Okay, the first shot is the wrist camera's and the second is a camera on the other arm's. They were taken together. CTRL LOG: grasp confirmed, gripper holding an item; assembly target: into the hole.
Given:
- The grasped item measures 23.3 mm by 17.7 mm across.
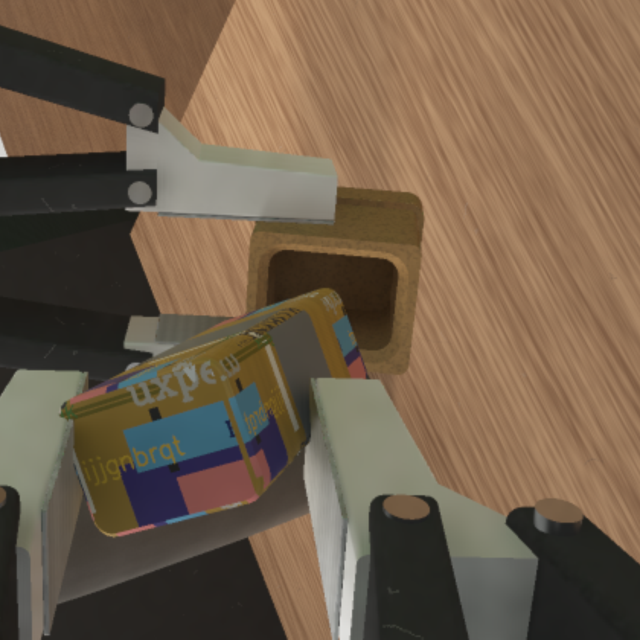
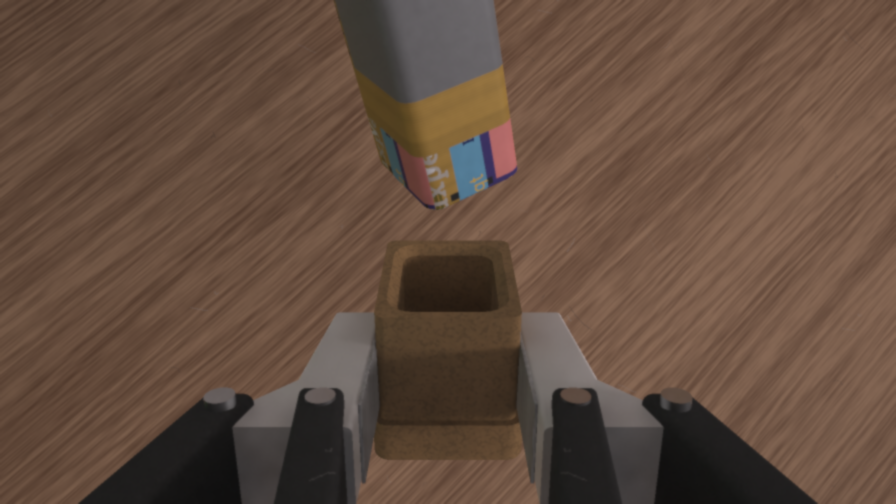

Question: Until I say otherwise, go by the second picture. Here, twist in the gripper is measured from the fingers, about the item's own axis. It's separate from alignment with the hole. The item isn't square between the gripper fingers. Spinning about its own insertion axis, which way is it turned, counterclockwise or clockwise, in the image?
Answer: counterclockwise
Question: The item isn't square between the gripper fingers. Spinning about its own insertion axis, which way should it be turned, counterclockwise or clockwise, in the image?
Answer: clockwise
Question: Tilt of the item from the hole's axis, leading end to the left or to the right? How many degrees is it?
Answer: Right, 11 deg
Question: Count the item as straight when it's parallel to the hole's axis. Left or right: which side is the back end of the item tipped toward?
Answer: Left
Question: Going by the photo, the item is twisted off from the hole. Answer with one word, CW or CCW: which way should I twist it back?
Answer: CW
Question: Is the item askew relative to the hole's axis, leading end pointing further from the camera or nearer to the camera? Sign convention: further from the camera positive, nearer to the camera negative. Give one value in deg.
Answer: 13
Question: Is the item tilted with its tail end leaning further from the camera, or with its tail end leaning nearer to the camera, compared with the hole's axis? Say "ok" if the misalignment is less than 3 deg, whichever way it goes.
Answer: Nearer
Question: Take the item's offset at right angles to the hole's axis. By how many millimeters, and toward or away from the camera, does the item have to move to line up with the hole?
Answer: 5.5 mm away from the camera.
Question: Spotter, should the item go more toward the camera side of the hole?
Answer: No
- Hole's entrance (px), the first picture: [330, 304]
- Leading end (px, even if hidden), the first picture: [291, 352]
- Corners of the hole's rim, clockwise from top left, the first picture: [268, 251], [400, 263], [390, 356], [262, 343]
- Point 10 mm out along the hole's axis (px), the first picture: [327, 324]
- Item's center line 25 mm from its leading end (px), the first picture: [242, 387]
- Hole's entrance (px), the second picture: [447, 274]
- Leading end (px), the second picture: [446, 166]
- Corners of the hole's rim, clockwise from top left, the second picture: [403, 247], [492, 247], [500, 306], [395, 306]
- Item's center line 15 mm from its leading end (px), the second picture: [429, 88]
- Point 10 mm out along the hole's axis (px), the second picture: [447, 229]
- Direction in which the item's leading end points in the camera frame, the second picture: [0.19, 0.76, 0.62]
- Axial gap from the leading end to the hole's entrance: 24.6 mm
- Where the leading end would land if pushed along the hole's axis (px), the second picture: [446, 288]
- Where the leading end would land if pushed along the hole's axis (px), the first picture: [301, 300]
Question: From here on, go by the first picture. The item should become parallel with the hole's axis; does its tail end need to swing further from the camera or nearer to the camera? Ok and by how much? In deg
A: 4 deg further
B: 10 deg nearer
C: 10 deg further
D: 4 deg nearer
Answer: C
